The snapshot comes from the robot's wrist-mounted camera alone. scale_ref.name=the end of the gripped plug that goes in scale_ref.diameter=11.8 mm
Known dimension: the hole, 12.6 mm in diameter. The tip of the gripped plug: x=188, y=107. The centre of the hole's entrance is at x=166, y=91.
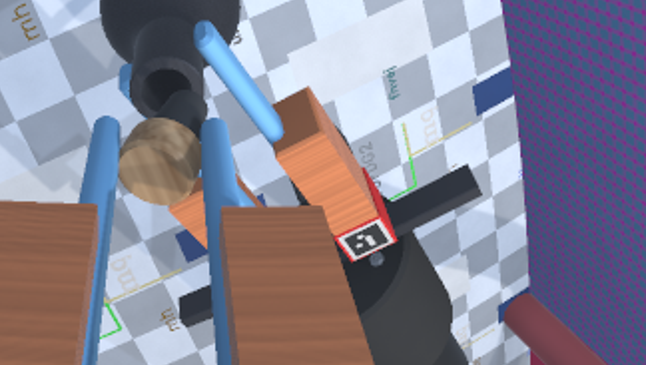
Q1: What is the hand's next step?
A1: Swing the gripped plug's tail end 16 degrees right and 4 degrees towards the camera, pivoting on its tip. Shift the gripped plug 5.1 mm left and 2.1 mm away from the camera. Then push it straight in.
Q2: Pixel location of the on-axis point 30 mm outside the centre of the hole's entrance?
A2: x=163, y=160
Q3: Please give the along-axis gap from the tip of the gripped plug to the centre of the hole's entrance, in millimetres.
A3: 11.5
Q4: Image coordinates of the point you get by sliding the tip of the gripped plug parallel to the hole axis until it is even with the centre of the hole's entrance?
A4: x=187, y=84
